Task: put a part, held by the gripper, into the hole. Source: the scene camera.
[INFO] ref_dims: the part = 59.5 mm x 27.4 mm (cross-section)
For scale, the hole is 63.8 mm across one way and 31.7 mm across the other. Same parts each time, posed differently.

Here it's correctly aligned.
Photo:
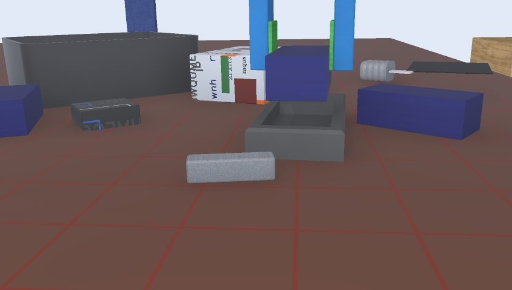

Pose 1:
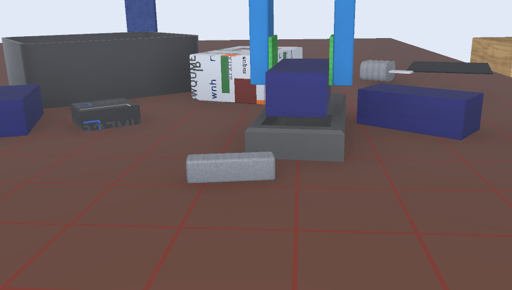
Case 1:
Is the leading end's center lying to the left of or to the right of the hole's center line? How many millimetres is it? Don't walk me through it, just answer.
0.0 mm
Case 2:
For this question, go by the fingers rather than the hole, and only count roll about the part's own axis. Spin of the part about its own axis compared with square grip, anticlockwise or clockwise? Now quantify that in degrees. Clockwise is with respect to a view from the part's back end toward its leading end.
0°
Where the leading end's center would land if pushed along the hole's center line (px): (301, 111)
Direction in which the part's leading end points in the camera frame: [0.02, 0.96, 0.28]
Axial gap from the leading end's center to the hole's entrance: 3.7 mm

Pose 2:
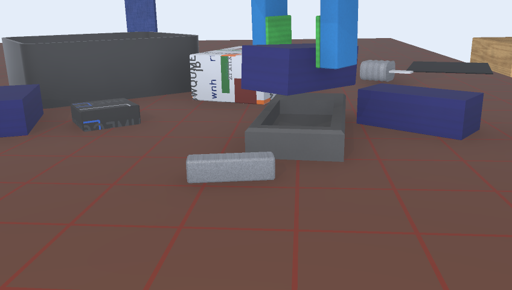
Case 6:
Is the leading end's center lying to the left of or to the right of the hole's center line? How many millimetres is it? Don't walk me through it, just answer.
0.2 mm left
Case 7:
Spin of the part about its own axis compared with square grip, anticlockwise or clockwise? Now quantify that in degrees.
0°
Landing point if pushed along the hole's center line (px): (301, 112)
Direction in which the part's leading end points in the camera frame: [-0.03, 0.97, 0.25]
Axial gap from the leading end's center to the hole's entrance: 13.3 mm

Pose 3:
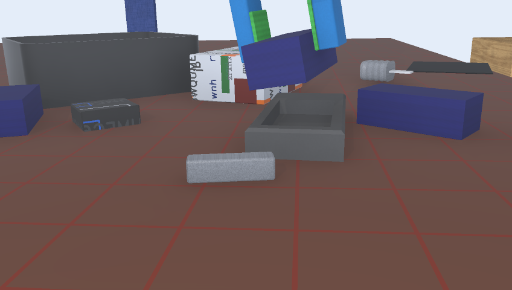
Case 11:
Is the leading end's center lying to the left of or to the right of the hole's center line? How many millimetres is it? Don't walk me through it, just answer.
2.3 mm left
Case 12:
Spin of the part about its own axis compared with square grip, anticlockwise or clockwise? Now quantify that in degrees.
0°
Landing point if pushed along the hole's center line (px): (297, 112)
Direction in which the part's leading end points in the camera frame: [0.19, 0.95, 0.24]
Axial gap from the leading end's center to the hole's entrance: 18.9 mm

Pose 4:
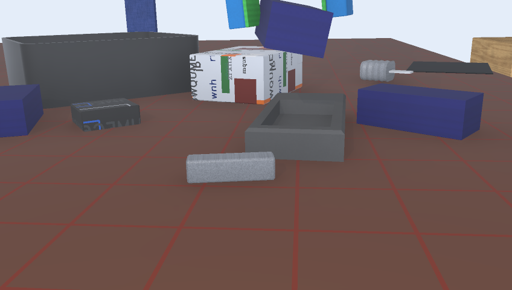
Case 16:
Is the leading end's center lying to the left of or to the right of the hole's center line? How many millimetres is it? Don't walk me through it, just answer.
8.6 mm left
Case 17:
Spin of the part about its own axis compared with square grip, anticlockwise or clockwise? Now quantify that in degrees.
26° anticlockwise
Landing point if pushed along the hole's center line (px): (285, 109)
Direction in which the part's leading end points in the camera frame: [-0.18, 0.93, 0.31]
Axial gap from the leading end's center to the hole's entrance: 33.5 mm

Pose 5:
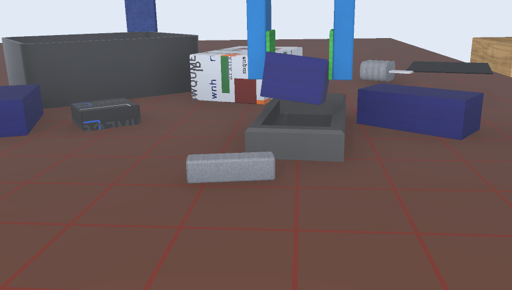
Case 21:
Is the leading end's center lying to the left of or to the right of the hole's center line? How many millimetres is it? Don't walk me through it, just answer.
2.7 mm left
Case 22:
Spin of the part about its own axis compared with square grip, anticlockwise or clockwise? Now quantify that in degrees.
0°
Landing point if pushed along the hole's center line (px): (296, 111)
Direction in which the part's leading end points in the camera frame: [-0.14, 0.98, 0.14]
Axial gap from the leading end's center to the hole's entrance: 6.6 mm

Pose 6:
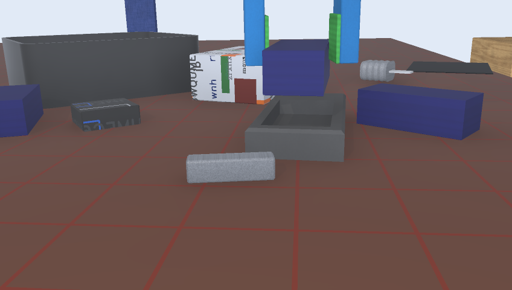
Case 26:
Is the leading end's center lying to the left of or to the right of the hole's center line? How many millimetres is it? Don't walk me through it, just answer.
1.1 mm left
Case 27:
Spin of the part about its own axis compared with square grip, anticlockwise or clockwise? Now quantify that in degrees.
14° clockwise
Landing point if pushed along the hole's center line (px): (299, 111)
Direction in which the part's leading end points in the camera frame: [0.02, 0.96, 0.29]
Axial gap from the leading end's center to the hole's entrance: 13.7 mm

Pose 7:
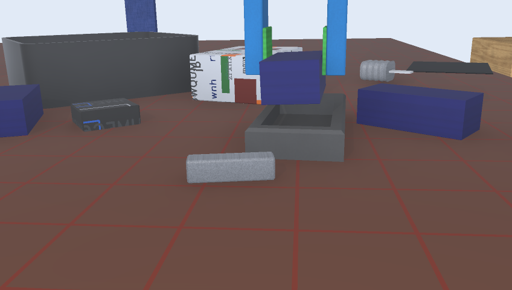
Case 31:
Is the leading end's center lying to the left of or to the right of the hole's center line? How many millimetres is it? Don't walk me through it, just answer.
2.5 mm left
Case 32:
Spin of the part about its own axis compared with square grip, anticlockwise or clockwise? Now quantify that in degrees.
0°
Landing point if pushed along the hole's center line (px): (296, 108)
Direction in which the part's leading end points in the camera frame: [0.05, 0.97, 0.25]
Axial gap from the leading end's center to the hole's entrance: 7.7 mm
